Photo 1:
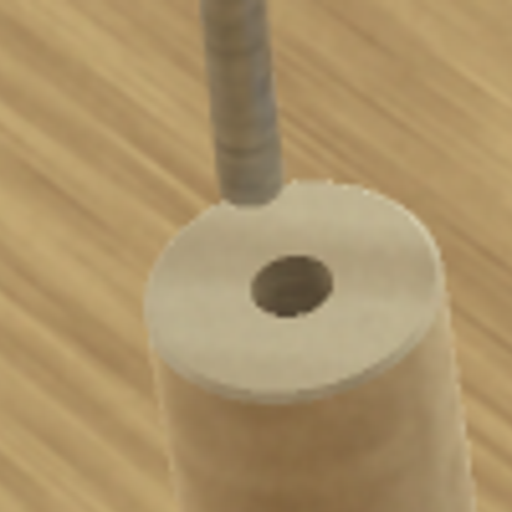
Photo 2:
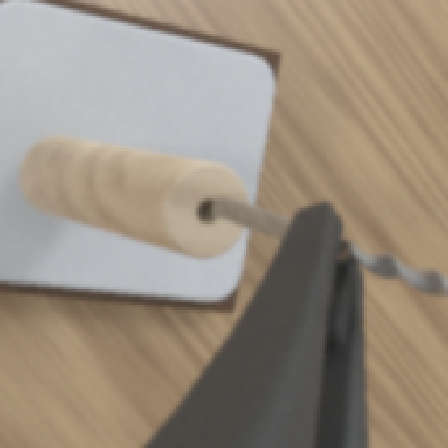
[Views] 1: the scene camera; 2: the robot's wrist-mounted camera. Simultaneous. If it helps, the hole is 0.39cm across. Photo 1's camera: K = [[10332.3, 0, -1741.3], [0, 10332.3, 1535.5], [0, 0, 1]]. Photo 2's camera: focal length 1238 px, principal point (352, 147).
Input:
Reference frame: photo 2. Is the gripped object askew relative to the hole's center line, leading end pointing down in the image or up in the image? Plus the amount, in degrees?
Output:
4° up

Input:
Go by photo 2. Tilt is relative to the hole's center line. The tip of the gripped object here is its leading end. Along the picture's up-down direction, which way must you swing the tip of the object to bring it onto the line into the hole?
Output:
Downward

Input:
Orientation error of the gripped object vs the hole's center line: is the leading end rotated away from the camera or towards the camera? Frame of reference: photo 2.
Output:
towards

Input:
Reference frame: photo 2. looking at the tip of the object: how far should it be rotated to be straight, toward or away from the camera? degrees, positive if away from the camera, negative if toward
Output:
+4°

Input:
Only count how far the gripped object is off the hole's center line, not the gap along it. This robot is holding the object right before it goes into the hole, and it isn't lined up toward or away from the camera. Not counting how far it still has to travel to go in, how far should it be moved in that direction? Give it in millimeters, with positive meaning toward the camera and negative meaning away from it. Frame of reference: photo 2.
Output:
-1.8 mm

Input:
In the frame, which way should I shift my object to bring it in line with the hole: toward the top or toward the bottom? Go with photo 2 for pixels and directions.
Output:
bottom

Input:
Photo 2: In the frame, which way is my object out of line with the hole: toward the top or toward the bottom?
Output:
top
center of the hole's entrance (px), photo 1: (292, 286)
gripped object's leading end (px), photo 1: (251, 186)
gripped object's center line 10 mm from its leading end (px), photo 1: (238, 54)
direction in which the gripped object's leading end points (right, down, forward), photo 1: [0.22, 0.51, 0.83]
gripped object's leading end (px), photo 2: (220, 206)
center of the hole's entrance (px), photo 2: (208, 211)
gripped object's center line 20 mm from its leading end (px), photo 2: (307, 237)
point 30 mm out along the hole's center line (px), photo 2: (331, 240)
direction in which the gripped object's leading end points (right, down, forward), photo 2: [-0.64, -0.17, 0.75]
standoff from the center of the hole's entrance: 5.5 mm
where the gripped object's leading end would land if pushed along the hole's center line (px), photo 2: (200, 201)
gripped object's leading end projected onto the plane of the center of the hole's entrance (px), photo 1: (263, 264)

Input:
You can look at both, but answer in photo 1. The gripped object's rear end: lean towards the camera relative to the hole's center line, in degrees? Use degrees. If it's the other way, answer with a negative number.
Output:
5

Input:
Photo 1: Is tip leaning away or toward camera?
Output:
away
